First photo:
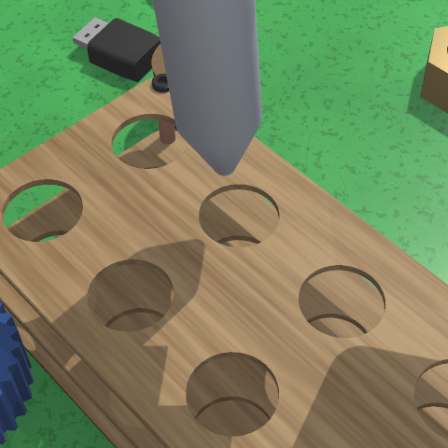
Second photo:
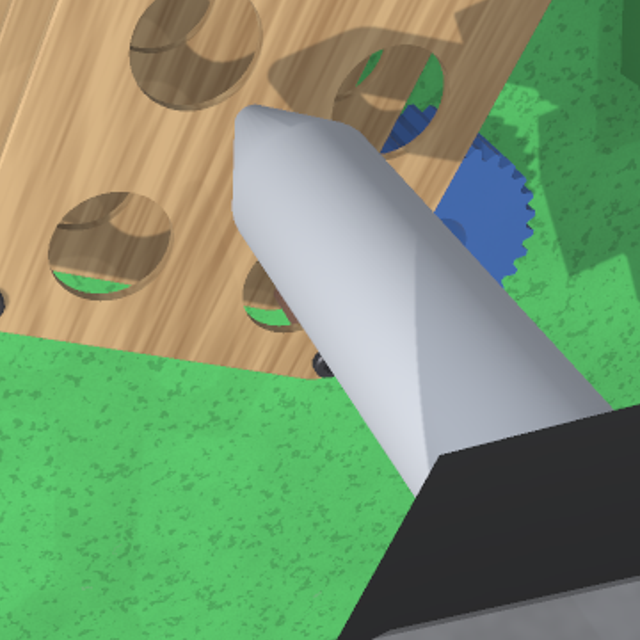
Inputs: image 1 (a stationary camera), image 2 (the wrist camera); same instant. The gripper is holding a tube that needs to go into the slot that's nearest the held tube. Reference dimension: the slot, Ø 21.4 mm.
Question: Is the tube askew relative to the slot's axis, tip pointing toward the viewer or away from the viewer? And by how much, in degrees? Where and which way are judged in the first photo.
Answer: 1 deg away
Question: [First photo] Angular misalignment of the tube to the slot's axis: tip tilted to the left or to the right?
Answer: Right
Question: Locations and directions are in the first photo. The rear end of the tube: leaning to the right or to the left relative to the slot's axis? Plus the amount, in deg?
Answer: 4 deg left
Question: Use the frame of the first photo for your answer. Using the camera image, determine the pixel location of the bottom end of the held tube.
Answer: (224, 167)
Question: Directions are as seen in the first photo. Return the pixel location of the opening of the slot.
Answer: (239, 214)
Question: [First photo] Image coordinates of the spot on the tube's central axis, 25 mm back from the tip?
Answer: (215, 95)
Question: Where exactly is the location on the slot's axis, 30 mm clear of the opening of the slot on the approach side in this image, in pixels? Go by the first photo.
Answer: (239, 135)
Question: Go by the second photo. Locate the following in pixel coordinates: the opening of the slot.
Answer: (197, 47)
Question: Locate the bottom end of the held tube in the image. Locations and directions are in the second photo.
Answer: (251, 120)
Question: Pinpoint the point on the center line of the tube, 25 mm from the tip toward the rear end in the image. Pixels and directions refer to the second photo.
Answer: (328, 218)
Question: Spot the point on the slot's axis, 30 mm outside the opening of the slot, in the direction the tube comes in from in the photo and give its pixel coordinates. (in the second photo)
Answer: (264, 137)
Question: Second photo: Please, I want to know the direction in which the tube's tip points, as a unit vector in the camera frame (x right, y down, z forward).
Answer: [-0.34, -0.56, 0.76]
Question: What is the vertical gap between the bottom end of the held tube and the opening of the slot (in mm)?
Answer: 19.3
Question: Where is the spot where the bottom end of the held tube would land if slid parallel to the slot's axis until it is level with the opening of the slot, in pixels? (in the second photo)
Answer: (209, 64)
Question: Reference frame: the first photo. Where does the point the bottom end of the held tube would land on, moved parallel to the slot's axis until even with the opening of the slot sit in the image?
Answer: (225, 216)
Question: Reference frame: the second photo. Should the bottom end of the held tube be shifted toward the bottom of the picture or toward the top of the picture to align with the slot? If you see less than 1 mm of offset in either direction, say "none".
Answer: Up
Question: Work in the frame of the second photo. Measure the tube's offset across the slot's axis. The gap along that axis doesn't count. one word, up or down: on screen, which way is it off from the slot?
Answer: down
